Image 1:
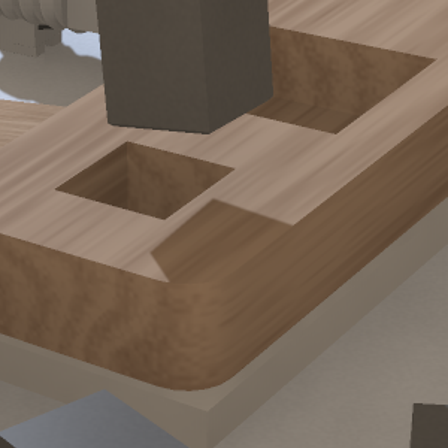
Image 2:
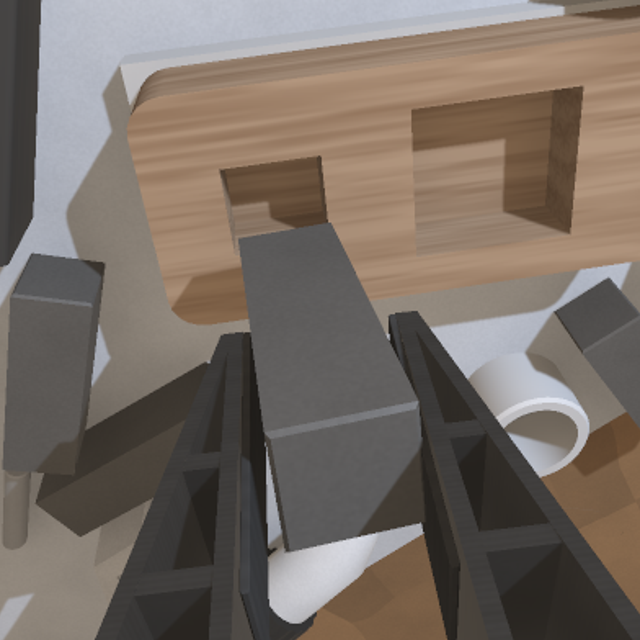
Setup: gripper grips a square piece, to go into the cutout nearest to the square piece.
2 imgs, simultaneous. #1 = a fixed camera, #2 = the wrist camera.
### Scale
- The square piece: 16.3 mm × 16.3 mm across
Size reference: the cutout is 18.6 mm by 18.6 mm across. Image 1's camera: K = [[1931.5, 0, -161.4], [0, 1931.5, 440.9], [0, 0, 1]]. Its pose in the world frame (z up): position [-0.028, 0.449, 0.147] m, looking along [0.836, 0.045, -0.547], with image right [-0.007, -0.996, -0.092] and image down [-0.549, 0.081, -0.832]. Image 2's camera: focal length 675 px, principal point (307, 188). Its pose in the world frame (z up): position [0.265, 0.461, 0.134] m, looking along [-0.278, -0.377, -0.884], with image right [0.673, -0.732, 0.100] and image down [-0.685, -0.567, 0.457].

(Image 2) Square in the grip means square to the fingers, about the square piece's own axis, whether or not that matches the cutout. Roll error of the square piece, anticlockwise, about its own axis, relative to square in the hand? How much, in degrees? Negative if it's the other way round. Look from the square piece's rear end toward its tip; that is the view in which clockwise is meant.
1
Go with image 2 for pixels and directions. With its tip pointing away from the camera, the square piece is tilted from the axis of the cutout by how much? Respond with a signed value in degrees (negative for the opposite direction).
8
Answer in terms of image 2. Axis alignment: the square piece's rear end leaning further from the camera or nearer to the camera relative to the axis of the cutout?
nearer
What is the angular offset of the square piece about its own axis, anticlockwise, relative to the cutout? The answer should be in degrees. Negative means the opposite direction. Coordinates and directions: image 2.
0
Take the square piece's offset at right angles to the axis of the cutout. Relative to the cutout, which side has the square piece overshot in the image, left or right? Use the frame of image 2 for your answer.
Right
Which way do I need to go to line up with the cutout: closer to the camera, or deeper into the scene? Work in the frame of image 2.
Closer to the camera.
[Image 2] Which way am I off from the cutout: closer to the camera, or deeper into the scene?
Deeper into the scene.
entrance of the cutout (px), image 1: (145, 179)
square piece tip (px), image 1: (190, 113)
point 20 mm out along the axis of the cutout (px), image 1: (144, 46)
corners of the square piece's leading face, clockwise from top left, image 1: (113, 126), (174, 93), (268, 100), (208, 134)
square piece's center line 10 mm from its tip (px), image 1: (185, 42)
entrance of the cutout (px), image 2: (276, 207)
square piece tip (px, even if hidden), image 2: (290, 271)
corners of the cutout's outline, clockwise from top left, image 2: (219, 169), (321, 155), (330, 241), (235, 255)
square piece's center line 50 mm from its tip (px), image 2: (348, 473)
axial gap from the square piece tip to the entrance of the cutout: 11.3 mm
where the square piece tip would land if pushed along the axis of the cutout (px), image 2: (286, 237)
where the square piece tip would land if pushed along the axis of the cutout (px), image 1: (190, 187)
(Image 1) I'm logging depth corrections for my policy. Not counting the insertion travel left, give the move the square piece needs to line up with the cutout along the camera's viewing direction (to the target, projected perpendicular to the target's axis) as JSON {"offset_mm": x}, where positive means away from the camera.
{"offset_mm": 3.0}
